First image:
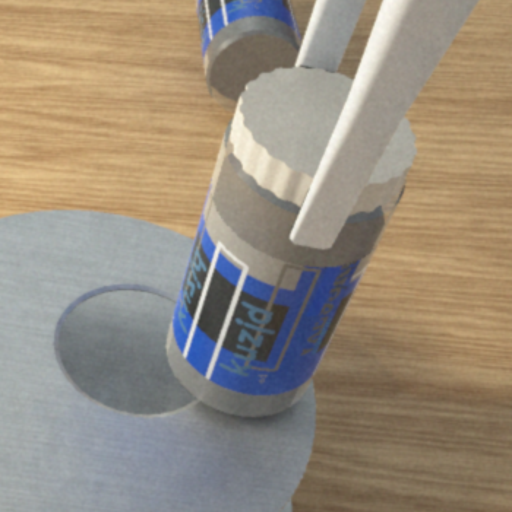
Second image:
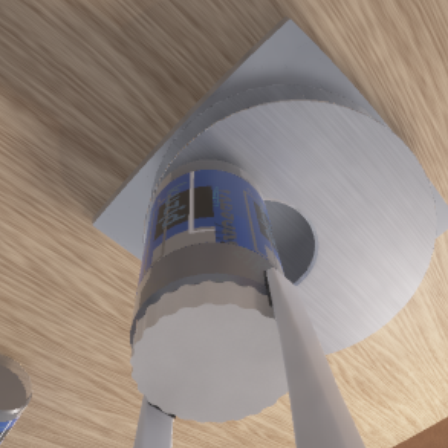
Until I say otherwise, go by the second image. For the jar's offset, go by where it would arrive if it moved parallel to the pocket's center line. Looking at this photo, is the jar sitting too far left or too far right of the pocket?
It's sitting too far left.
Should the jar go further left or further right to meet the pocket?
right
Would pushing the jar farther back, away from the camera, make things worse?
No
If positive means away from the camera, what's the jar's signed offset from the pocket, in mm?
-31.5 mm
